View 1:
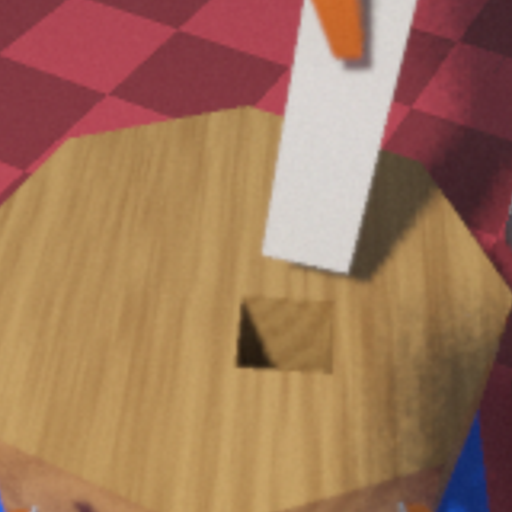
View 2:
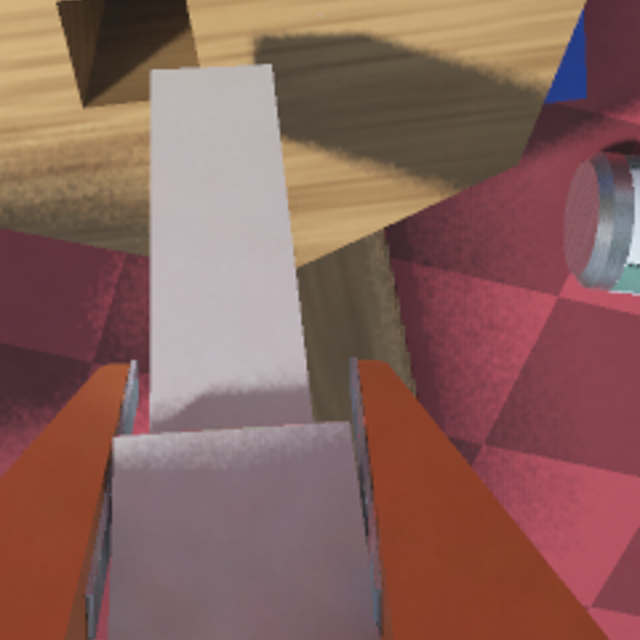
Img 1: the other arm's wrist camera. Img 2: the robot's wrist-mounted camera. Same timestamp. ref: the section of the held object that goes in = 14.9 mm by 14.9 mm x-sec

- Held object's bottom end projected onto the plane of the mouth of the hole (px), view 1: [305, 289]
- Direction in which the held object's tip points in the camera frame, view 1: [-0.12, 0.71, 0.69]
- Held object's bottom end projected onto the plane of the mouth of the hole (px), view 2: [216, 58]
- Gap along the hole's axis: 12.7 mm
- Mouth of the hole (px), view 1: [285, 333]
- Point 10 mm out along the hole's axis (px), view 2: [125, 88]
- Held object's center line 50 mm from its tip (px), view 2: [230, 417]
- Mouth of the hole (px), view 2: [131, 48]
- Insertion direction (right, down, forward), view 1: [-0.03, 0.68, 0.73]
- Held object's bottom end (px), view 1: [310, 240]

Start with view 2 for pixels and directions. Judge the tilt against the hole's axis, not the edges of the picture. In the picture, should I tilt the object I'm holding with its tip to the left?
No

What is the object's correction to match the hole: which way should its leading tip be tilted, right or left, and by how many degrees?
Right, 4 degrees
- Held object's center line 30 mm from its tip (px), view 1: [340, 97]
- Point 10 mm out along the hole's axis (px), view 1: [288, 295]

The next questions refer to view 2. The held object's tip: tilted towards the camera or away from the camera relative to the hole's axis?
Towards

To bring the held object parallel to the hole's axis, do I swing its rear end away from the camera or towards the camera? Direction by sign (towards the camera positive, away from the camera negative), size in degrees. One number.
4
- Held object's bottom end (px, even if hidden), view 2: [213, 109]

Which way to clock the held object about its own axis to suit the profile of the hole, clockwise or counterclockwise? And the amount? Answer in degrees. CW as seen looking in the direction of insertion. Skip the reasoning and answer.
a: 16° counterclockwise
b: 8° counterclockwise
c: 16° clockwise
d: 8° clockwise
b

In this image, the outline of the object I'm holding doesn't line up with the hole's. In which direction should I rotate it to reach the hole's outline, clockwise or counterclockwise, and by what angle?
Counterclockwise, 8°.

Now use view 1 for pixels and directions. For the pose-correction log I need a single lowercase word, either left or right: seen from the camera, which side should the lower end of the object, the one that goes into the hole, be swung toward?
right
